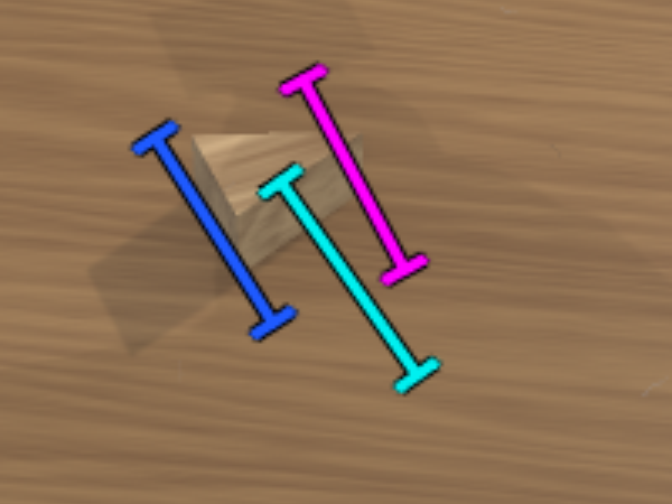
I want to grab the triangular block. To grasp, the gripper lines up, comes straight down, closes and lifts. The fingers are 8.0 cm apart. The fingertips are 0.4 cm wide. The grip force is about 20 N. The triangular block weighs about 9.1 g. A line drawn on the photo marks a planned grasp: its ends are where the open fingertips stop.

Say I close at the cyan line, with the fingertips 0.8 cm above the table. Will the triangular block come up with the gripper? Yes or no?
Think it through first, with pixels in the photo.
Open fingertips: (280, 181) and (417, 375)
Way in: a finger hits the triangular block at (285, 143).
Answer: No
